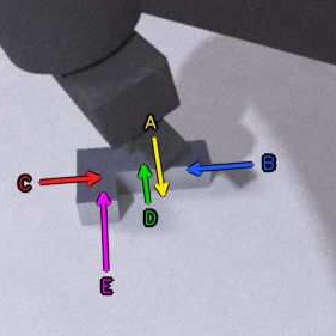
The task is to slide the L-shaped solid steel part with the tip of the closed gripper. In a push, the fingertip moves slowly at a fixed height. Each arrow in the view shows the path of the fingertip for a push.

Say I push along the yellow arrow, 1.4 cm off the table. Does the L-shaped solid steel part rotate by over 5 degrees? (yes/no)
yes
